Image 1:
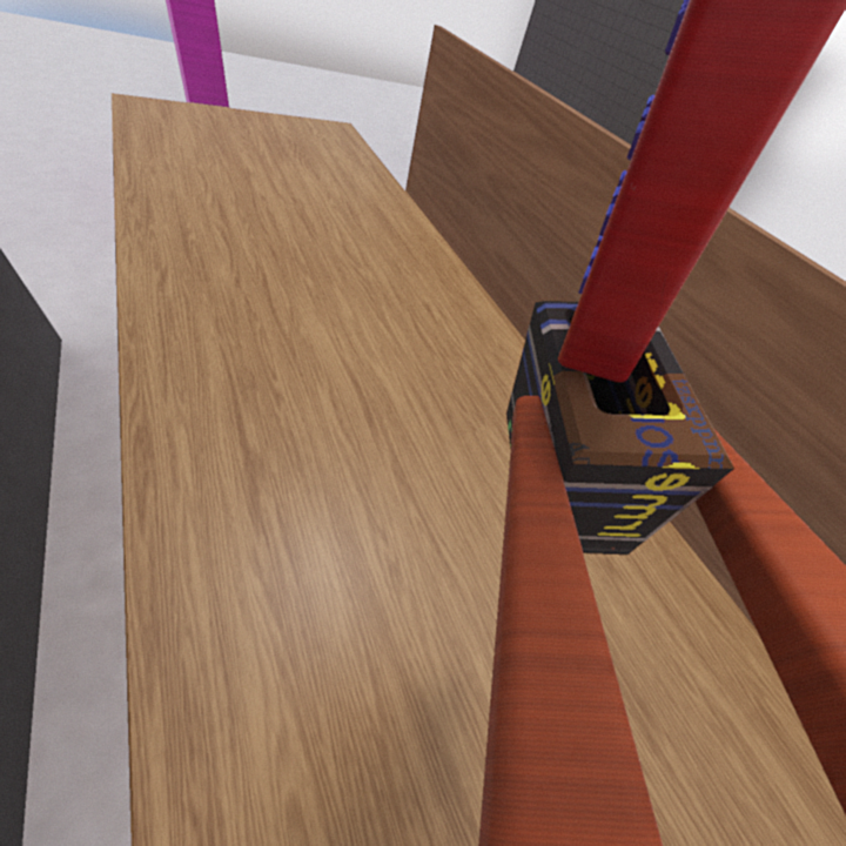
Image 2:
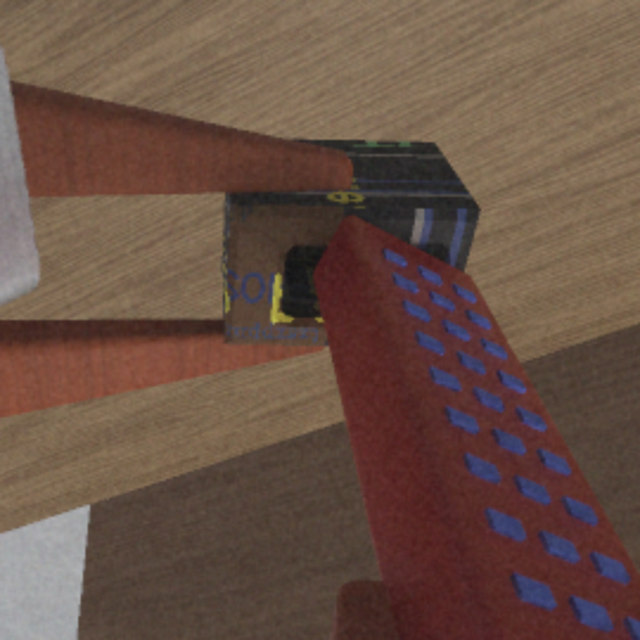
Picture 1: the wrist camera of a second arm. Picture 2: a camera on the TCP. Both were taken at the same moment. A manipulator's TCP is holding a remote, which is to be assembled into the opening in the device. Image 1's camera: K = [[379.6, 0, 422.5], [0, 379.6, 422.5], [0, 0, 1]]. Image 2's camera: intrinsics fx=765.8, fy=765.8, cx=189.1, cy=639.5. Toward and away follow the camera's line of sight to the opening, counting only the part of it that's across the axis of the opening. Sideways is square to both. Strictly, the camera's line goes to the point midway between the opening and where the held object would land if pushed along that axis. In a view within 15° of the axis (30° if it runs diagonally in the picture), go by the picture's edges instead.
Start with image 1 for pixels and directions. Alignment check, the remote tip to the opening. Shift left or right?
Right

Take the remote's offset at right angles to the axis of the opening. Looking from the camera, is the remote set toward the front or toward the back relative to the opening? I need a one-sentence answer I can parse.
It is set toward the back.

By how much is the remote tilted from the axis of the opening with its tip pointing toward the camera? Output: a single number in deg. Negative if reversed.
0

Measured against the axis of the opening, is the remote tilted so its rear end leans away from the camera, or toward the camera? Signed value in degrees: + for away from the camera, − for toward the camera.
0

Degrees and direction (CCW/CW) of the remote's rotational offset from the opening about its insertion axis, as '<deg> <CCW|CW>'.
23 CW

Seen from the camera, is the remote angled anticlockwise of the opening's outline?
No

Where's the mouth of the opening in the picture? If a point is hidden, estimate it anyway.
(617, 354)

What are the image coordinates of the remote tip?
(601, 332)

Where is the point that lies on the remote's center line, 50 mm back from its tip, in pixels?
(727, 55)

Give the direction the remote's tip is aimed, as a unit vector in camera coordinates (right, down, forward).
[0.01, 0.61, 0.79]

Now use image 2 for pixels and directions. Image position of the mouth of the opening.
(360, 286)

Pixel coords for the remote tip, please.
(392, 278)

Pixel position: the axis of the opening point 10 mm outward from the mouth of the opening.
(366, 305)

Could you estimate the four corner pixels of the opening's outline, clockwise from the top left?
(287, 247), (445, 251), (428, 323), (279, 320)

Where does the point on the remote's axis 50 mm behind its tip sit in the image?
(438, 392)

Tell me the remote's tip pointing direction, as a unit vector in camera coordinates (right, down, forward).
[0.02, -0.73, 0.68]

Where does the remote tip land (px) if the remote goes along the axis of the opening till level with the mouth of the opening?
(391, 275)

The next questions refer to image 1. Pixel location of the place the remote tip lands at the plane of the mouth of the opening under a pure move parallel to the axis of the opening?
(599, 336)
